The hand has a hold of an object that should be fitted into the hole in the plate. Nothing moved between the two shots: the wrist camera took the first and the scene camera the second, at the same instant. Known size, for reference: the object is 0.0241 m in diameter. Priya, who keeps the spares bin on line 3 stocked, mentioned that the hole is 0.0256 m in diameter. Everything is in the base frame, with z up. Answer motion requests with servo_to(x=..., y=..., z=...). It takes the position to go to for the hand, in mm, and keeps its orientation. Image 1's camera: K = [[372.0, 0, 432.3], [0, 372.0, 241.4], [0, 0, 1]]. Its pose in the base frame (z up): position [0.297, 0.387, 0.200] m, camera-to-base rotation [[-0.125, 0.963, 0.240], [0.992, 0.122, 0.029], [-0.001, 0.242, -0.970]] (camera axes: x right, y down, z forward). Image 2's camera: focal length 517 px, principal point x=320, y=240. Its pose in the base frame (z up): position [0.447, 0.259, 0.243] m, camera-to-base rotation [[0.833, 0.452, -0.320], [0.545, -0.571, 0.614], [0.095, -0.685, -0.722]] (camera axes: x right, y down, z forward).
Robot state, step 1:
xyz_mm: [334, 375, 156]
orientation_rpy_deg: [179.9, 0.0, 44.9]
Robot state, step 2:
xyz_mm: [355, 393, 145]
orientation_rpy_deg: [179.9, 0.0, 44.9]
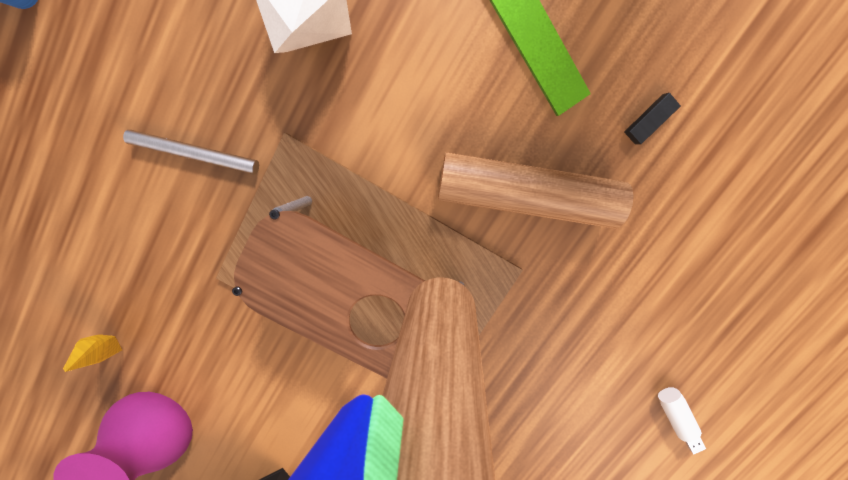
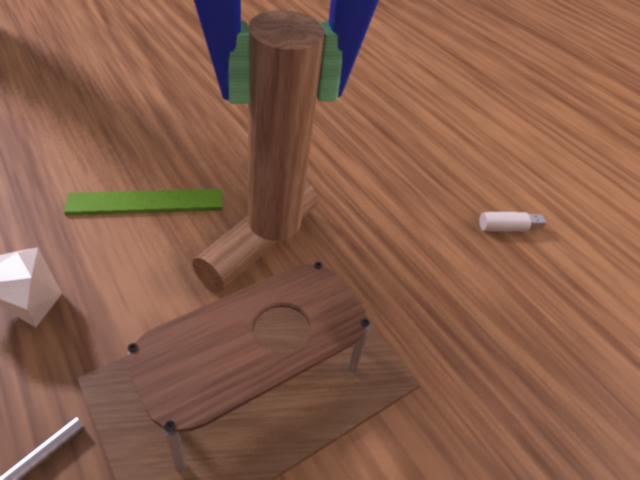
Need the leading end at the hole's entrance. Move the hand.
servo_to(x=380, y=367, z=112)
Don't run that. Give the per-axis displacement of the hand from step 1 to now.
[21, 18, -11]
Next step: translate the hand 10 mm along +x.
servo_to(x=365, y=393, z=145)
